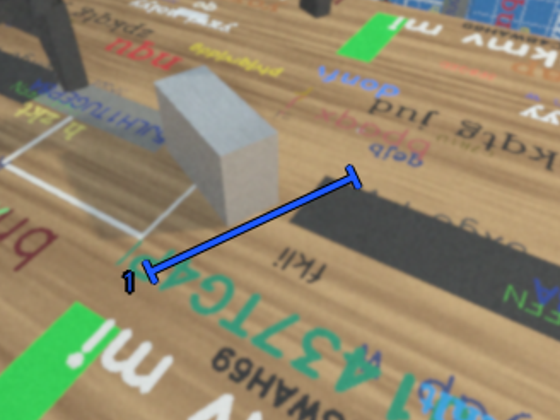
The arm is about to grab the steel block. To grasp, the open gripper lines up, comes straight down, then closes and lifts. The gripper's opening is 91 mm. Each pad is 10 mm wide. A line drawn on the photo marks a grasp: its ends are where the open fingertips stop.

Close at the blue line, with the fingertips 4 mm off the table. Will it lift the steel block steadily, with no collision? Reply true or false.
false
